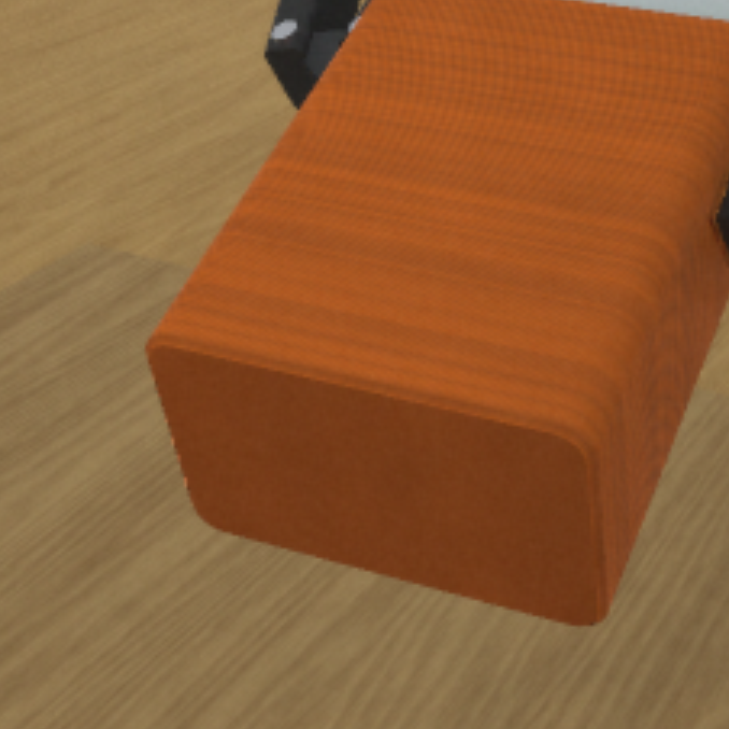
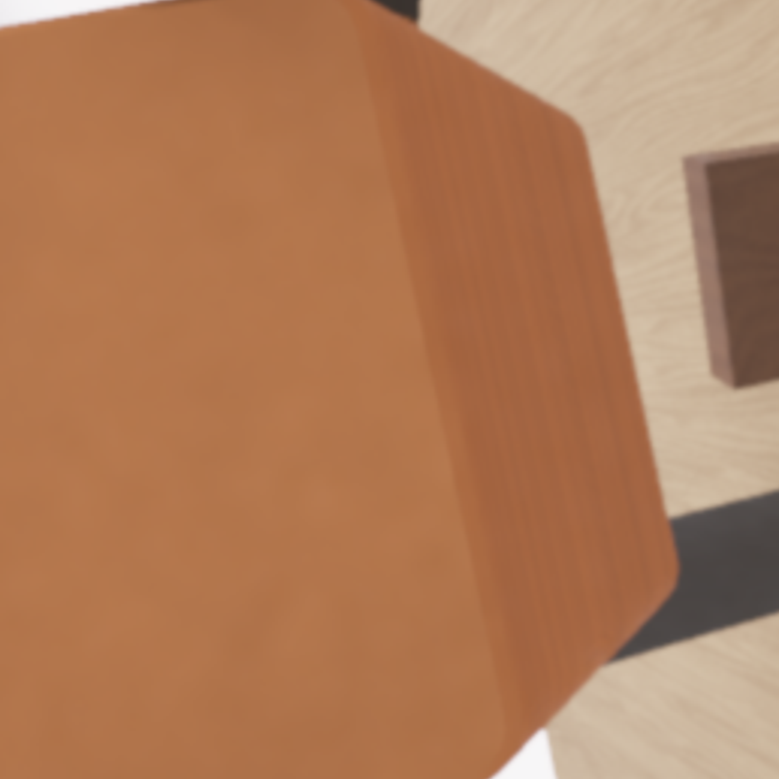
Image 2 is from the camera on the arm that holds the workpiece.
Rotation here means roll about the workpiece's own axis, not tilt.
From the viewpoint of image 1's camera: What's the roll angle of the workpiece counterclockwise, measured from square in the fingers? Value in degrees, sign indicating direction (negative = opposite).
-15.2
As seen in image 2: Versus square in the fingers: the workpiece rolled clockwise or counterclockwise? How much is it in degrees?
15.2° counterclockwise
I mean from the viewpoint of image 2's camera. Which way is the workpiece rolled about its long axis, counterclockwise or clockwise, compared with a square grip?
counterclockwise
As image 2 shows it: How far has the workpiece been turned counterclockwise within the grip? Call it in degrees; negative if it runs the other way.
+15.2
